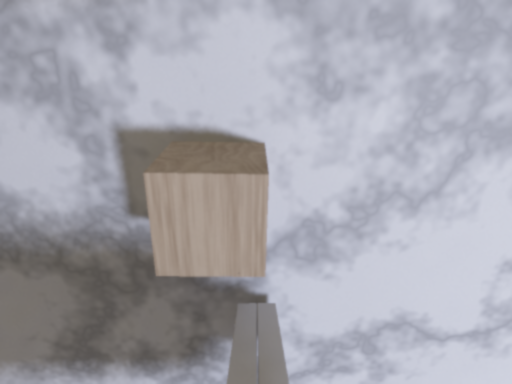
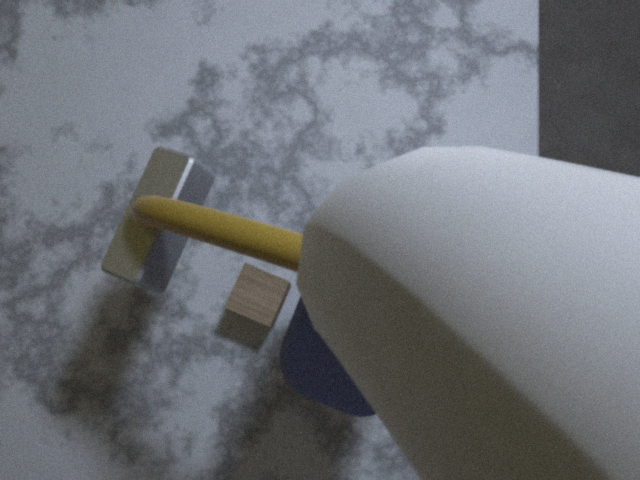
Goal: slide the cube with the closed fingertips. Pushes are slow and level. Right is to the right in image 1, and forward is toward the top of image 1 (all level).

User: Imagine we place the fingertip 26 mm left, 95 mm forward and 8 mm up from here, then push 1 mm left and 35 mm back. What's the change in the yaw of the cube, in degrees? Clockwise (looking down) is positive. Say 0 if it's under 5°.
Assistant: -37
